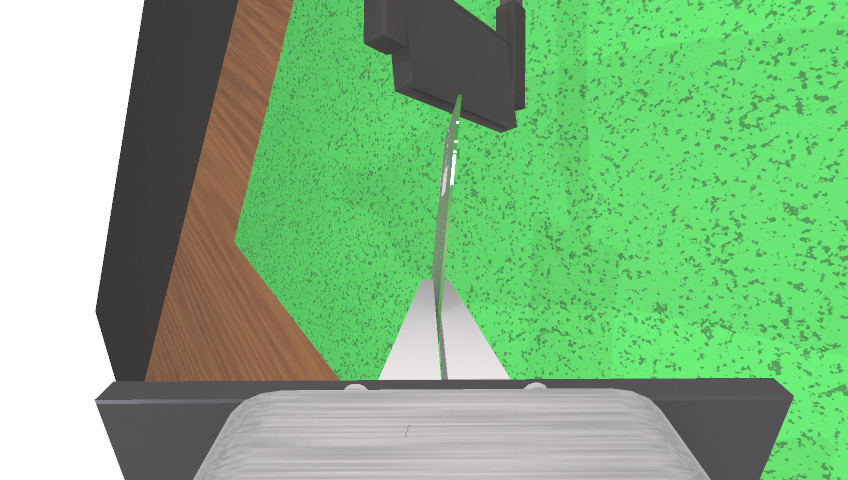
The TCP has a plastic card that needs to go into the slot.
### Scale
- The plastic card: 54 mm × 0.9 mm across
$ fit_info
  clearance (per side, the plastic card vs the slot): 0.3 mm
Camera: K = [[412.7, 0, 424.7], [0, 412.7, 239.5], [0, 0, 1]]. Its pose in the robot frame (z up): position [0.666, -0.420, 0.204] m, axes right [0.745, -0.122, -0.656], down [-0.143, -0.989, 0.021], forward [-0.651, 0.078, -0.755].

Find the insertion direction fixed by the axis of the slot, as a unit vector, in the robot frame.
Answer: [0.00, 1.00, -0.03]
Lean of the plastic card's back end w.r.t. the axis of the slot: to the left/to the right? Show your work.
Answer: Tip at (451, 121)
50 mm back along its center line: (437, 265)
If it were straight, that would be at (467, 265)
The difference has a component of 30.1 px to the left
At about 2.95 px/mm, that's 30.1 / 2.95 = 10.2 mm
Its back end leans asin(10.2 / 50) = 12° that way, so its tip points to the right
Final answer: Left
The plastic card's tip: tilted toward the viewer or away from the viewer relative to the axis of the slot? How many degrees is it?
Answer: Toward, 5 degrees
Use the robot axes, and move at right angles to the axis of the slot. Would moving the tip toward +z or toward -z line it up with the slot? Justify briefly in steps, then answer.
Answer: Move to the right ≈ 4.9 mm, along [0.82, -0.02, -0.57]
Move away from the viewer ≈ 1.0 mm, along [-0.57, -0.03, -0.82]
z: 4.9 × -0.57 + 1.0 × -0.82 = -3.6 mm
Final answer: -z
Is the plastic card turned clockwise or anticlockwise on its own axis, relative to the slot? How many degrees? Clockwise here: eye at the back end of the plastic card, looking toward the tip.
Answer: Clockwise, 43 degrees
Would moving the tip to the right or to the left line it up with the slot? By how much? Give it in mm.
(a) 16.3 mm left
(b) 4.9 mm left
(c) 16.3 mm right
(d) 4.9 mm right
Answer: d
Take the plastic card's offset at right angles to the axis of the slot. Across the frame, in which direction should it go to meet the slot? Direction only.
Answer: right
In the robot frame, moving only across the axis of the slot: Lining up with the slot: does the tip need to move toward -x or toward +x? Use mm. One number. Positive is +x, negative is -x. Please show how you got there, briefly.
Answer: Move to the right ≈ 4.9 mm, along [0.82, -0.02, -0.57]
Move away from the viewer ≈ 1.0 mm, along [-0.57, -0.03, -0.82]
x: 4.9 × 0.82 + 1.0 × -0.57 = 3.4 mm
Final answer: 3.4
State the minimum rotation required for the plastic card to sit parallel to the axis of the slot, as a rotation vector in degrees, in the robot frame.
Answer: [3, 0, 12]
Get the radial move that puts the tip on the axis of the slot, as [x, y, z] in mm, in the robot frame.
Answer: [3.5, -0.1, -3.6]
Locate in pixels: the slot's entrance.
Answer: (464, 111)
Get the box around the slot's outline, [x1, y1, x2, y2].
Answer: [410, 89, 505, 128]
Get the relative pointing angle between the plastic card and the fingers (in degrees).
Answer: 69 degrees
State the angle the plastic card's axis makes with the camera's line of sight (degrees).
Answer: 74 degrees
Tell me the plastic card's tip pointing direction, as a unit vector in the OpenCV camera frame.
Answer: [0.09, -1.00, 0.00]
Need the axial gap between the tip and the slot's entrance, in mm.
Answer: 3.2 mm
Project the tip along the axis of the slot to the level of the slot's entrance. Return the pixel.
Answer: (450, 112)
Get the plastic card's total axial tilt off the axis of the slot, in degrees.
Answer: 13 degrees
